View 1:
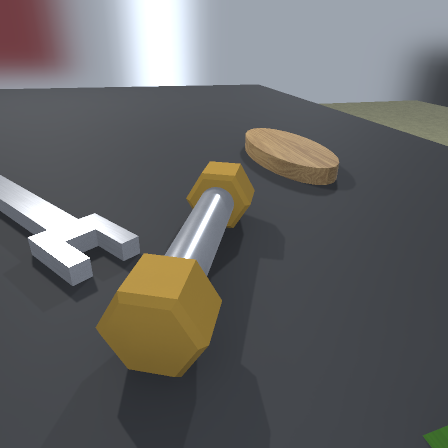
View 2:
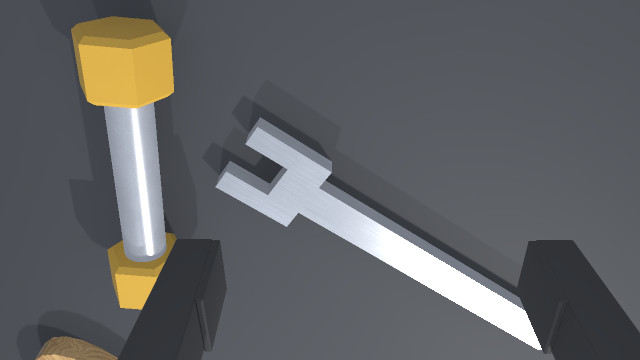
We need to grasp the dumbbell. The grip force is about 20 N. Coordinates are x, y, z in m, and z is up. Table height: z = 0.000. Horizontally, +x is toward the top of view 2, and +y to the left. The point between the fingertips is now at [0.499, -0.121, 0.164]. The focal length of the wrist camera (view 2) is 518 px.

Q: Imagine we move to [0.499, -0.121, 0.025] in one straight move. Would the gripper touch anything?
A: No.

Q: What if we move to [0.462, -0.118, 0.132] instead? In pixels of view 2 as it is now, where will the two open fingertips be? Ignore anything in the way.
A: [241, 284] and [458, 285]

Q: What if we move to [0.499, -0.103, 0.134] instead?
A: [179, 196] and [425, 196]

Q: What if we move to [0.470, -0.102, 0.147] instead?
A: [179, 300] and [419, 301]

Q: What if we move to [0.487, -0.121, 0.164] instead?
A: [228, 298] and [512, 299]

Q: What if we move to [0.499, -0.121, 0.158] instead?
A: [228, 248] and [513, 249]
